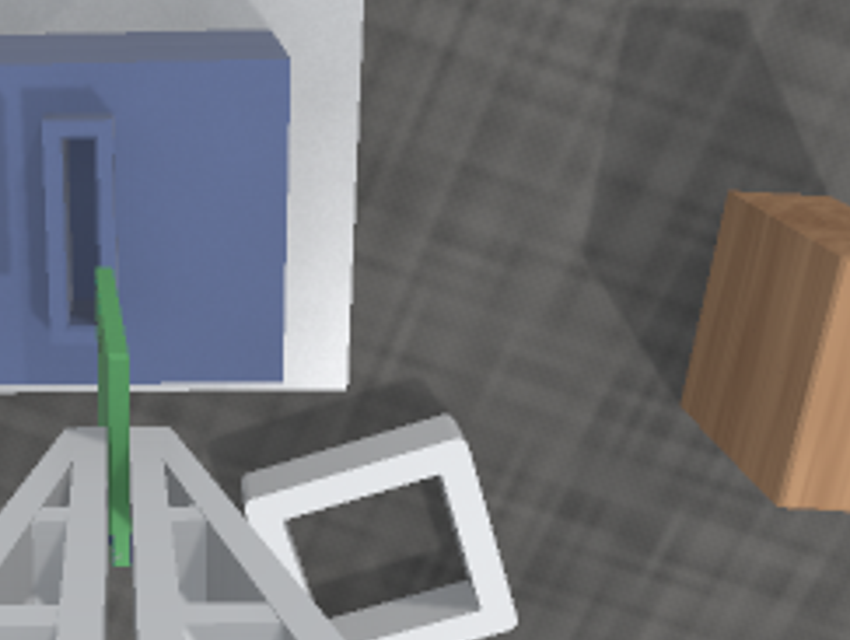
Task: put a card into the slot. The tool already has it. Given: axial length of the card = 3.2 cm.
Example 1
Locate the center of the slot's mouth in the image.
[80, 235]

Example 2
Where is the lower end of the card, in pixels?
[105, 358]

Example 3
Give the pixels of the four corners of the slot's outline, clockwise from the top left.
[61, 139], [94, 138], [99, 326], [68, 327]

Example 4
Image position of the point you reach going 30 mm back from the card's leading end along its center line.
[118, 456]

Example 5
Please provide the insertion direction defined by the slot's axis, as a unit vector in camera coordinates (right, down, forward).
[0.04, -0.36, 0.93]

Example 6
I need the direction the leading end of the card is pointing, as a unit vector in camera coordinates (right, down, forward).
[-0.04, -0.35, 0.94]

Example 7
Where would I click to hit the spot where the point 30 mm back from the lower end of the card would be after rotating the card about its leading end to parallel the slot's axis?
[96, 459]

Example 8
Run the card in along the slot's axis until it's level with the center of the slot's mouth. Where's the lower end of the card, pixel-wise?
[109, 315]

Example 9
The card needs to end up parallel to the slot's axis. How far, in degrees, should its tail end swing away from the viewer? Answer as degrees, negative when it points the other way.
1

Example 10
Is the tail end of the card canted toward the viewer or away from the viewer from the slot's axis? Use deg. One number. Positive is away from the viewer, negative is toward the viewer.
-1

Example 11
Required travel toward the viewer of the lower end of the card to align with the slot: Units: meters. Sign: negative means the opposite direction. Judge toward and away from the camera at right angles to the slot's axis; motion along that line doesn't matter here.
0.0108

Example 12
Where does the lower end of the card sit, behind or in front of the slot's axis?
behind

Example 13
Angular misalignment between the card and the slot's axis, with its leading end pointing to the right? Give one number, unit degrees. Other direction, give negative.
-4

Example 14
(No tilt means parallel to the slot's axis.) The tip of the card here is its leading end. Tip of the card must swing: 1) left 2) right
2

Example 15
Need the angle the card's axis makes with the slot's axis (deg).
4°
